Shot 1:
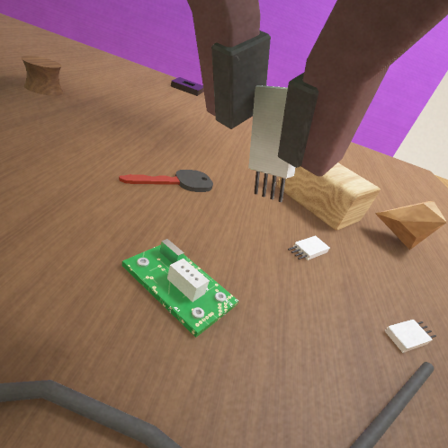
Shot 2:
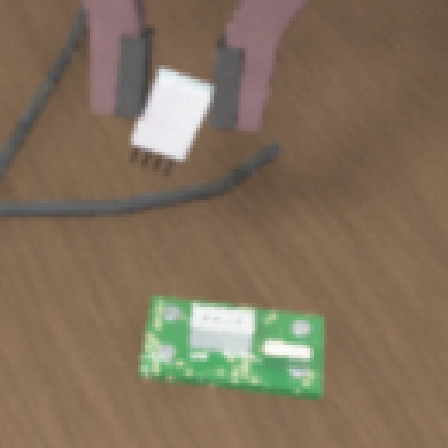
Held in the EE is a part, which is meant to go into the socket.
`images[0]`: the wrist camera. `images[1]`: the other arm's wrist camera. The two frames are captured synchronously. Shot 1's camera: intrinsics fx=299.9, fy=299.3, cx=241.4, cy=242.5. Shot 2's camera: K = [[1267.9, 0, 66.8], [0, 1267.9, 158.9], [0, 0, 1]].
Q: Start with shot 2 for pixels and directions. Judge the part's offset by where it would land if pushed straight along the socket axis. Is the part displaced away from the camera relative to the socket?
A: Yes
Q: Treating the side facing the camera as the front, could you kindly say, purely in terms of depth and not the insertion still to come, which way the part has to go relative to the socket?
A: Toward the front
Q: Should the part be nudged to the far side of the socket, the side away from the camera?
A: No
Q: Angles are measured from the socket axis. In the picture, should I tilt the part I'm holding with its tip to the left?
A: No
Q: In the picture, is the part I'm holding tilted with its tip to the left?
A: Yes
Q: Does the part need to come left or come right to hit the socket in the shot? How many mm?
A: Right, 18.7 mm
